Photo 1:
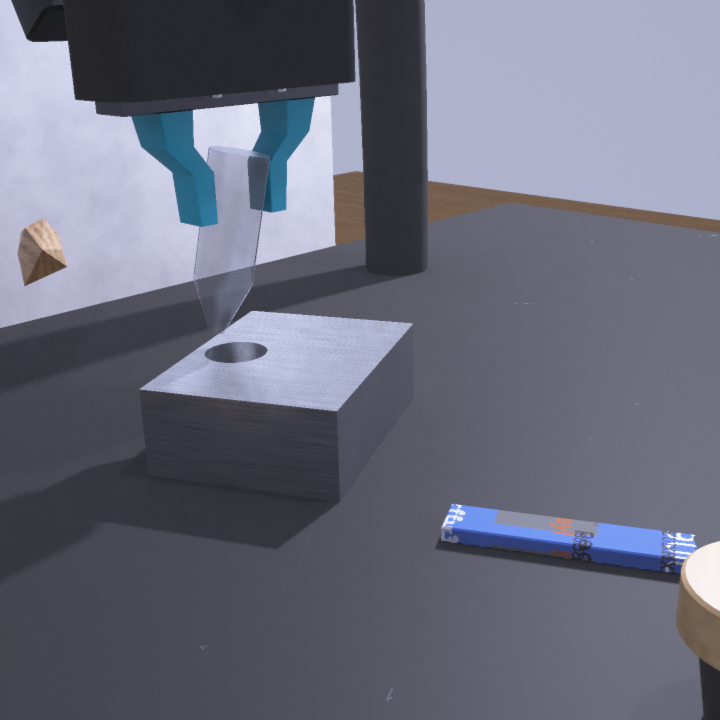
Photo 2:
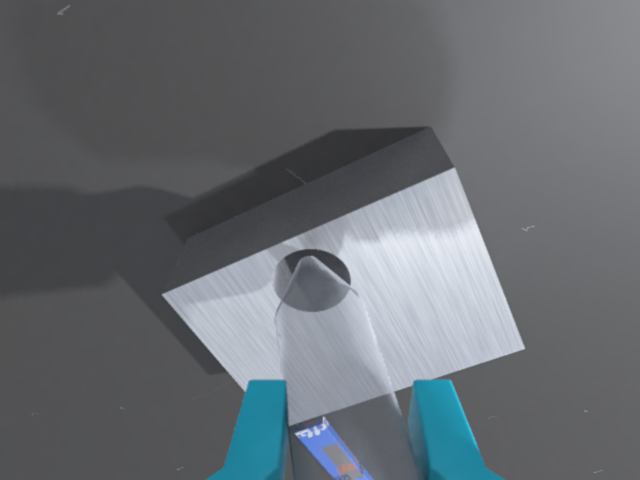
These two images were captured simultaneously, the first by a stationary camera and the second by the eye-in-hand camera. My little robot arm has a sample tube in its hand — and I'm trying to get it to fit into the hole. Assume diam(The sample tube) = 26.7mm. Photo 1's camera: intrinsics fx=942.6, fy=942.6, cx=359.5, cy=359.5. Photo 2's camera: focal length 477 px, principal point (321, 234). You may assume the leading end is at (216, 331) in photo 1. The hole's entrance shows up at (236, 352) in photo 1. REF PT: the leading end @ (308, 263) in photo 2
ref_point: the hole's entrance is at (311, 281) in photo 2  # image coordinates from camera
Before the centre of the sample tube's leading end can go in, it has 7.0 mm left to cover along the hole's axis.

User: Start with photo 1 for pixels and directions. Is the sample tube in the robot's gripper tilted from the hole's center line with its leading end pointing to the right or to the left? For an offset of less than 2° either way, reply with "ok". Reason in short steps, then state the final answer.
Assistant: Leading end at (216, 331)
50 mm back along its center line: (230, 224)
If it were straight, that would be at (208, 223)
The difference has a component of 22.2 px to the right
At about 2.3 px/mm, that's 22.2 / 2.3 = 9.7 mm
Its back end leans asin(9.7 / 50) = 11° that way, so its leading end points to the left
Answer: Left

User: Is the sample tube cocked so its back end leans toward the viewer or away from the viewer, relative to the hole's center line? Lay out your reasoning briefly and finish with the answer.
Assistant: If it were straight, the sample tube would be seen about 72° from end-on
It's seen about 74° from end-on
Its back end leans 74 - 72 = 2° away from the viewer, so its leading end points toward the viewer
Answer: Away

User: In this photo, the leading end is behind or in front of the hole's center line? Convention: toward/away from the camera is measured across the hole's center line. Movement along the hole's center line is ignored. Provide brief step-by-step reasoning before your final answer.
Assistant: Photo 1: leading end at (216, 331), hole at (236, 352)
Photo 2: leading end at (308, 263), hole at (311, 281)
Let g be the gap along the axis, d the offset away from photo 1's camera, and s the offset to the right in photo 1
s ≈ -8.1 mm
In photo 1 it looks 9.8 mm out along the axis: 0.94 g + 0.33 d = 9.8
In photo 2 it looks -5.9 mm out along the axis: 0.6 g - 0.66 d + 0.44 s = -5.9
Solving: g = 7.0 mm, d = 9.9 mm
Answer: Behind
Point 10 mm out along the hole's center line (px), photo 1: (234, 331)
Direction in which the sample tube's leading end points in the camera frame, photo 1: [-0.16, 0.94, 0.29]
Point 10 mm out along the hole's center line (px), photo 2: (310, 299)
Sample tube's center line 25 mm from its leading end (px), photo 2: (320, 318)
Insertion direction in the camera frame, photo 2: [0.01, -0.52, 0.85]
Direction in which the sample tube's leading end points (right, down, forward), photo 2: [-0.17, -0.59, 0.79]
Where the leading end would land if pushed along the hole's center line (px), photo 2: (308, 252)
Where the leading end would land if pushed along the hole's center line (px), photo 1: (217, 346)

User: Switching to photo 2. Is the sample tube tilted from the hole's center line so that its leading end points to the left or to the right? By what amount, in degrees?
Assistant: Left, 10°

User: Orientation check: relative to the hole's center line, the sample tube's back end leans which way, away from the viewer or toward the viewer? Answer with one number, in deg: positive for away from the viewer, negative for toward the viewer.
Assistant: 5

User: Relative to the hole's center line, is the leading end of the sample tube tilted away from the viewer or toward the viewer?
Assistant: Toward
